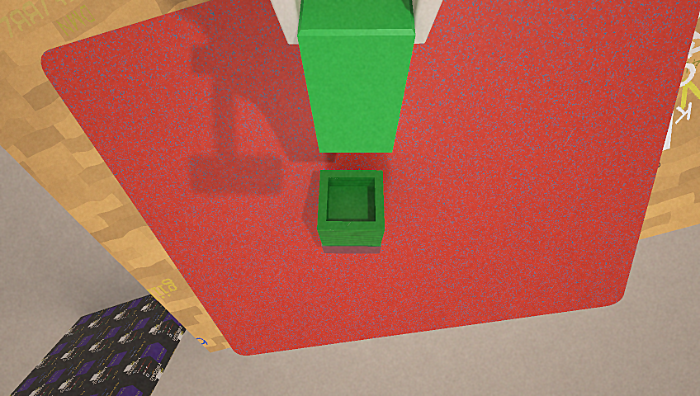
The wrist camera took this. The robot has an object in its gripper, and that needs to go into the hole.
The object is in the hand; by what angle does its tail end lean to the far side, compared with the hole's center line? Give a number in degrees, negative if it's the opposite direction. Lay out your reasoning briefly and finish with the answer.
Tip at x=355, y=124
50 mm back along its center line: x=356, y=38
If it were straight, that would be at x=356, y=38
The difference has a component of 0.2 px to the near side
At about 1.97 px/mm, that's 0.2 / 1.97 = 0.1 mm
Its tail end leans asin(0.1 / 50) = 0° that way
Final answer: 0

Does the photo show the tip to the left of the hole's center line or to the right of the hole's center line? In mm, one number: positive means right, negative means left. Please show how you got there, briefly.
Tip at x=355, y=124, hole at x=351, y=198
Gap along the axis ≈ 81.6 mm
Pushed straight in, it lands at x=355, y=192
Its miss has a component of 4.6 px right
Scale that way ≈ 1.36 px/mm
Offset = 4.6 / 1.36 = 3.4 mm
Final answer: 3.4

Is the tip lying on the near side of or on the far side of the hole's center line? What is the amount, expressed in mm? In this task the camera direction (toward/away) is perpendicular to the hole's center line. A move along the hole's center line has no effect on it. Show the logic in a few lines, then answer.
Tip at x=355, y=124, hole at x=351, y=198
Gap along the axis ≈ 81.6 mm
Pushed straight in, it lands at x=355, y=192
Its miss has a component of 6.2 px to the far side
Scale that way ≈ 1.23 px/mm
Offset = 6.2 / 1.23 = 5.0 mm
Final answer: 5.0 mm to the far side
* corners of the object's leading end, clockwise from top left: x=325, y=99, x=386, y=98, x=389, y=151, x=322, y=151
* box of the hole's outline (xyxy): [326, 177, 375, 221]
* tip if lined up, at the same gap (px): x=349, y=132
